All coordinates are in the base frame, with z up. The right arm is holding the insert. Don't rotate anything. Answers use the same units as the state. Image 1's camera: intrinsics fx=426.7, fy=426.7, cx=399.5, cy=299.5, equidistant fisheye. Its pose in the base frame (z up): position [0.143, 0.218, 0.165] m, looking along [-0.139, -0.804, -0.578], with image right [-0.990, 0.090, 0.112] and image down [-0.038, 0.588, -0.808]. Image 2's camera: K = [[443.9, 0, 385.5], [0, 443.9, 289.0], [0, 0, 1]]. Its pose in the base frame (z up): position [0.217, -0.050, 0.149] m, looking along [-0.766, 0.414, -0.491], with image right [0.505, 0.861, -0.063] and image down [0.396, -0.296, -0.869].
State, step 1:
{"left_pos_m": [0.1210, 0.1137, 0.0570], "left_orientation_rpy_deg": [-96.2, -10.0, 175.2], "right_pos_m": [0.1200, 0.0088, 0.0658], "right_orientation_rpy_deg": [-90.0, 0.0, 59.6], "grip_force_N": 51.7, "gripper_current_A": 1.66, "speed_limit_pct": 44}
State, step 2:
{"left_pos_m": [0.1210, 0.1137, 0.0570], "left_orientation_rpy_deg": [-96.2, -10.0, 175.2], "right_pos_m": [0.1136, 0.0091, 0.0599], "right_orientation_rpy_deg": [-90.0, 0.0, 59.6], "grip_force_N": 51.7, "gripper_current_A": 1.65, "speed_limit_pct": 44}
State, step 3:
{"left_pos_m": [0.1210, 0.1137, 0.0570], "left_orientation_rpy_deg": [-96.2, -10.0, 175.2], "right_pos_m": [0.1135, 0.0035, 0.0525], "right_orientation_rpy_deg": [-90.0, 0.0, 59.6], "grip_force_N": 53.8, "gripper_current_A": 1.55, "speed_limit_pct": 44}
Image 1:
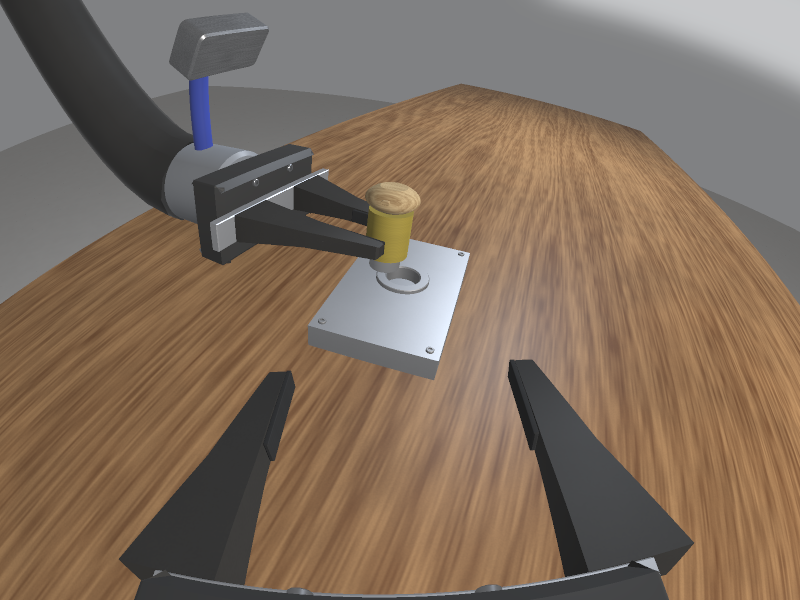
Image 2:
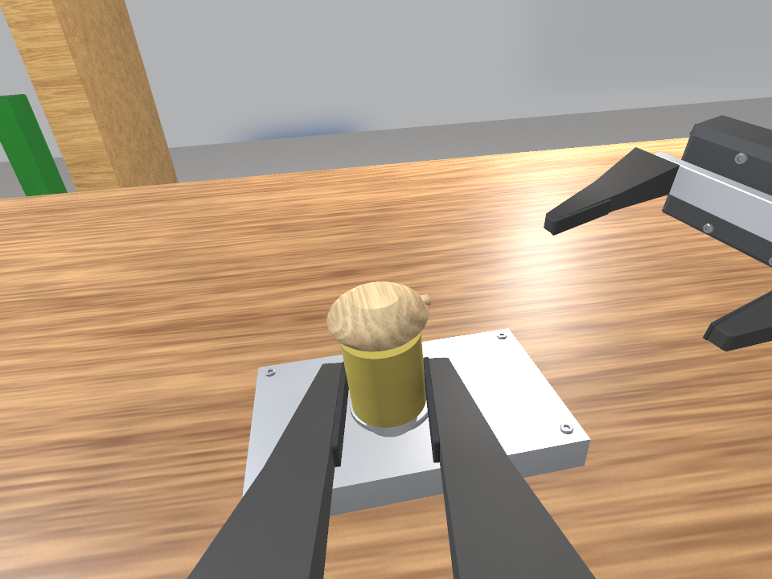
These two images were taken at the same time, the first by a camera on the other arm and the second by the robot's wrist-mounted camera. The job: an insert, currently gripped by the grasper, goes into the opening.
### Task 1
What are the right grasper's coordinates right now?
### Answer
[0.1135, 0.0035, 0.0525]

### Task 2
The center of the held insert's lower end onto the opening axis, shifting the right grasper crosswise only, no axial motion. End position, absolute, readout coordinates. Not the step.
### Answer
[0.1024, 0.0097, 0.0525]
